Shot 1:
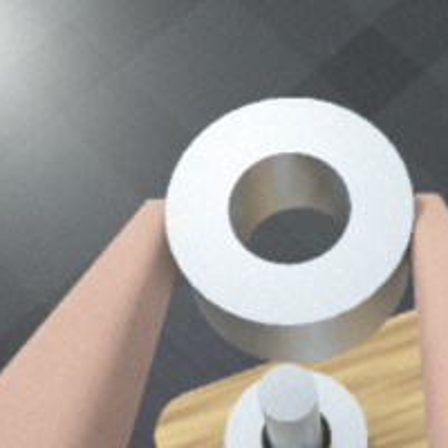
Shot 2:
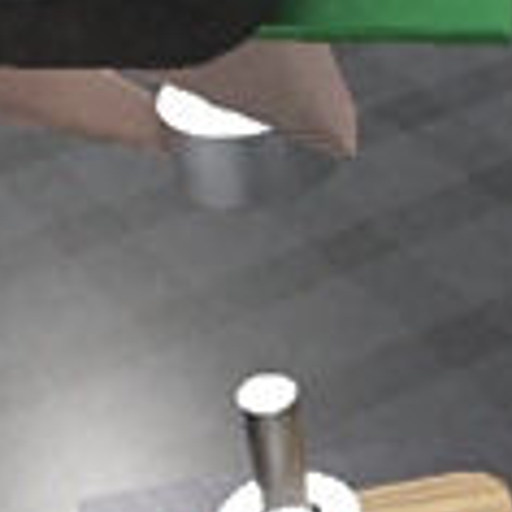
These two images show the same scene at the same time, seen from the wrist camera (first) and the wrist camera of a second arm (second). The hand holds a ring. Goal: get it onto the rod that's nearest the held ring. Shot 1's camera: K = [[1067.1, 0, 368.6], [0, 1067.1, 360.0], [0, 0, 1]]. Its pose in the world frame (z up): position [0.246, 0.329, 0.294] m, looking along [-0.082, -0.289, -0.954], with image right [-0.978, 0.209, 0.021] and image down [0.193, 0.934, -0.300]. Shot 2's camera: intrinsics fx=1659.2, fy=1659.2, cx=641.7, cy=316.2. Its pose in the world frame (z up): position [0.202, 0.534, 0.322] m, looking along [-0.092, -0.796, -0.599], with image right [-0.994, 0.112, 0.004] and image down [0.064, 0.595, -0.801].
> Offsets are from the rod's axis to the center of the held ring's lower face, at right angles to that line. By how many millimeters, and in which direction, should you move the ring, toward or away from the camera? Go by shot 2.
2.5 mm toward the camera
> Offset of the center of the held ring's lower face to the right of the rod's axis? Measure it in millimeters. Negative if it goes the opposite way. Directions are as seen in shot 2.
5.1
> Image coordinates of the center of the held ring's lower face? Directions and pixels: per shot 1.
(298, 257)
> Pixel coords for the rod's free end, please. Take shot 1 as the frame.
(287, 392)
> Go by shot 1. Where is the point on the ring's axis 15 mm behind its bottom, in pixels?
(289, 207)
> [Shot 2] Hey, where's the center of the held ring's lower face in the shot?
(258, 166)
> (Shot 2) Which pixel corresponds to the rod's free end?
(267, 393)
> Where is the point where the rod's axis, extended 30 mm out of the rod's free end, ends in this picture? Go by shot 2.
(245, 267)
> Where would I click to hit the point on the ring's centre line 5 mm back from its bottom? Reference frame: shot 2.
(254, 142)
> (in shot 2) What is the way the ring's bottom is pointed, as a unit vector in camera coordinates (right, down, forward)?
[0.02, 0.80, 0.60]
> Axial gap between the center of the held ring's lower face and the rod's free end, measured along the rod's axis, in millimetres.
49.2 mm
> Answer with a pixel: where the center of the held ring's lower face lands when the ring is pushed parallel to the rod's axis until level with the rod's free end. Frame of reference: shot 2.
(292, 381)
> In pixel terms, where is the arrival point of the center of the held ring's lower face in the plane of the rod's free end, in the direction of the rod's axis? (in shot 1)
(310, 369)
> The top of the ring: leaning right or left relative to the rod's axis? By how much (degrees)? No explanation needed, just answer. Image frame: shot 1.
left, 2 degrees
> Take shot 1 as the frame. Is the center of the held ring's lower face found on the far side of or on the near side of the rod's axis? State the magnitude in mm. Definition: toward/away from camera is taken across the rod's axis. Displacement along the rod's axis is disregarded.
far side, 3.5 mm
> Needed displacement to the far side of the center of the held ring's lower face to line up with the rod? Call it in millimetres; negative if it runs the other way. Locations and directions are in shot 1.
-3.5
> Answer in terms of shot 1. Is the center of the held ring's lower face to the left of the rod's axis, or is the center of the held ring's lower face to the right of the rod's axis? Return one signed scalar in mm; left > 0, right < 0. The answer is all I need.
-4.5
